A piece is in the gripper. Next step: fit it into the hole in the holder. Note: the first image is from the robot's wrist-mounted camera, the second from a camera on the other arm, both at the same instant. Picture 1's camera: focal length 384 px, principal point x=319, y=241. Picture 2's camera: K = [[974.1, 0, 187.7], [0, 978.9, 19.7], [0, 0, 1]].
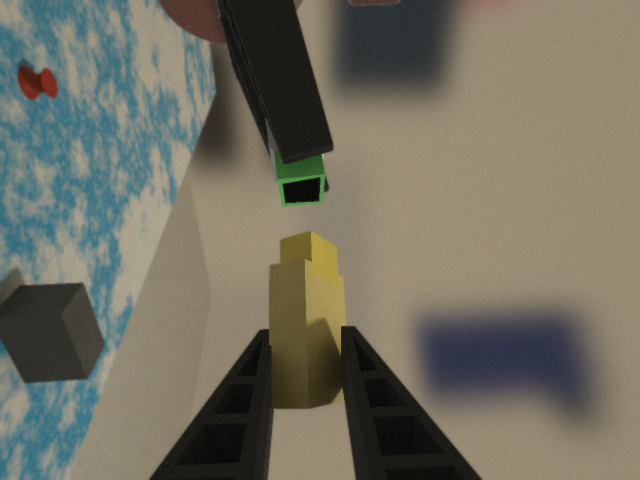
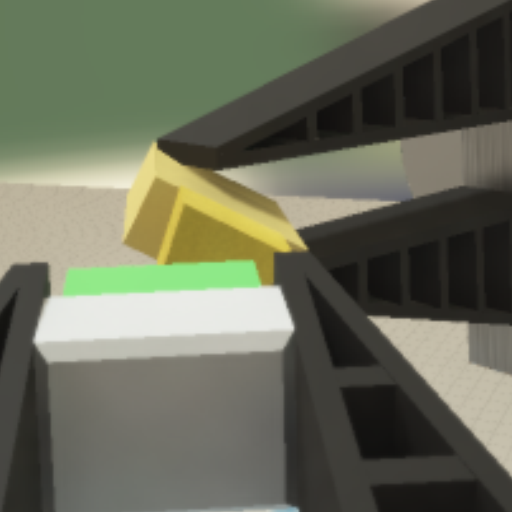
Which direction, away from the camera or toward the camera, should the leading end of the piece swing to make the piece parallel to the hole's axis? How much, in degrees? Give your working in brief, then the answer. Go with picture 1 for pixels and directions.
If it were straight, the piece would be seen about 72° from end-on
It's seen about 72° from end-on
Its back end leans 72 - 72 = 0°
Answer: 0 deg

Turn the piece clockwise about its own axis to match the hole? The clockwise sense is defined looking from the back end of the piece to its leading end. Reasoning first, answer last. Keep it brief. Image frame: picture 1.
Across its leading end, its midline runs from x=293, y=244 to x=323, y=238
Matched to the hole, that would run from x=290, y=242 to x=325, y=241
So it's rolled about 28° counterclockwise
Answer: Yes

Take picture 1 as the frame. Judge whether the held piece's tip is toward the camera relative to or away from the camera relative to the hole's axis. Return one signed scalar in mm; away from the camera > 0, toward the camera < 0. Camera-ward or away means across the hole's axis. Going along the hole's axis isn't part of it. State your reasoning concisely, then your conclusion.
Picture 1: leading end at x=308, y=241, hole at x=301, y=192
Picture 2: leading end at x=220, y=263, hole at x=163, y=326
Let g be the gap along the axis, d the offset away from picture 1's camera, and s the offset to the right in picture 1
s ≈ -0.2 mm
In picture 1 it looks 15.4 mm out along the axis: 0.9 g + 0.43 d = 15.4
In picture 2 it looks 8.6 mm across the axis (right is positive): -1.0 d + 0.05 s = 8.6
Solving: g = 21.2 mm, d = -8.6 mm
Answer: -8.6

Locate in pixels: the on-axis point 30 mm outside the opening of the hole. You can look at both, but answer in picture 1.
x=313, y=275

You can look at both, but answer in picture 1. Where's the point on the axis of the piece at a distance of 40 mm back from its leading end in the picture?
x=312, y=378

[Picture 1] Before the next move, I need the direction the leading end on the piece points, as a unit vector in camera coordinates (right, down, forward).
[-0.04, -0.95, 0.31]

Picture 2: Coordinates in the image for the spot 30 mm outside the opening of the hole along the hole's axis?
x=159, y=241

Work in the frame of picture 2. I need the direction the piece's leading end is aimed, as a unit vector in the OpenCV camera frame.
[0.04, 0.02, -1.00]

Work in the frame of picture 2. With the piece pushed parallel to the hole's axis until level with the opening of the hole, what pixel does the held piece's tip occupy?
x=234, y=327

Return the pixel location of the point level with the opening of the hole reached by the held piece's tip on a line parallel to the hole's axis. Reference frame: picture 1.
x=299, y=180

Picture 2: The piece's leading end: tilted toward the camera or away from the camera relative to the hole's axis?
Toward

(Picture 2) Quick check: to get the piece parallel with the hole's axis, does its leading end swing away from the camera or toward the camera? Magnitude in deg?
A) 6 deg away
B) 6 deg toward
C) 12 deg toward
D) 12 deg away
A
